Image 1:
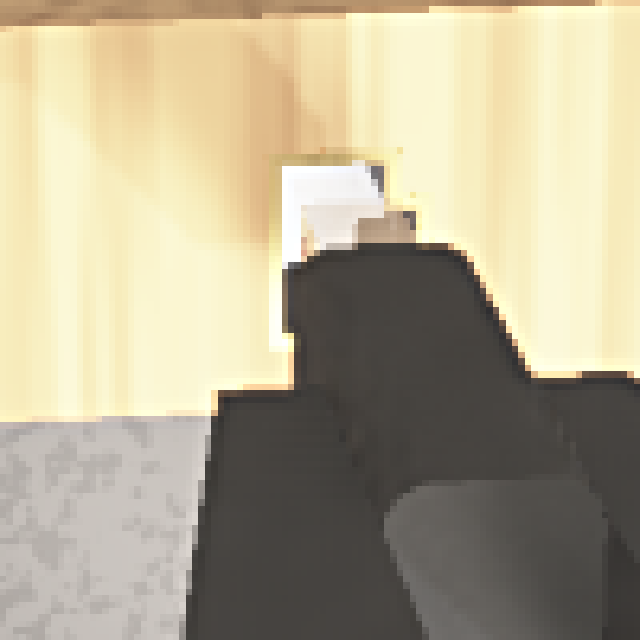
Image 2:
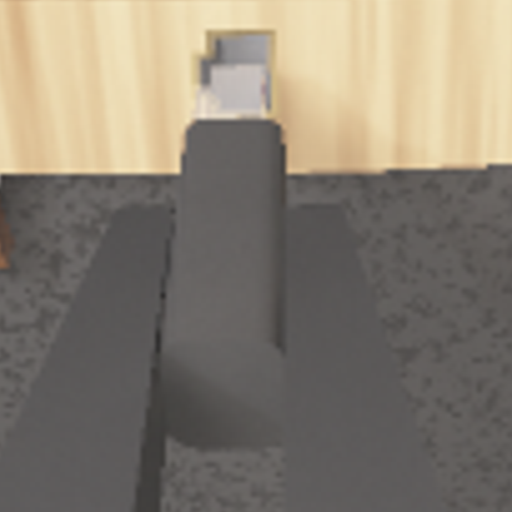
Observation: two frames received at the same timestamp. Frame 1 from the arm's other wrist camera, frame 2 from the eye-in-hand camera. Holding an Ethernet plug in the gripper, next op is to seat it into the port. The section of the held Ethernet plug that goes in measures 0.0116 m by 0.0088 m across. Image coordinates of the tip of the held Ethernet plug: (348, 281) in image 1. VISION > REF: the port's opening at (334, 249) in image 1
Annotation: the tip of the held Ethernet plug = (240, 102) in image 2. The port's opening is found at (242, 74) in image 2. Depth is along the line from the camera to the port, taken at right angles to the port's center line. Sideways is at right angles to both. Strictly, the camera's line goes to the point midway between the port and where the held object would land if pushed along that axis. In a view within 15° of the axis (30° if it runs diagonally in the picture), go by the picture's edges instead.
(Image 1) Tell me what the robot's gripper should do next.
It's lined up and straight, so slide it straight in.
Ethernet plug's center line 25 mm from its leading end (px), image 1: (406, 418)
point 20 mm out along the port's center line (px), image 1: (377, 350)
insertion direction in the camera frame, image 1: [-0.09, -0.34, 0.94]
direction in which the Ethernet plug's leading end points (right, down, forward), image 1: [-0.08, -0.34, 0.94]
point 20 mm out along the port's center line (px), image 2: (237, 160)
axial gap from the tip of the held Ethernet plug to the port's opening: 6.8 mm
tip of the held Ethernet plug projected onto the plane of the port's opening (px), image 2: (242, 74)
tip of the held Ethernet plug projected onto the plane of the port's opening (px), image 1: (334, 249)
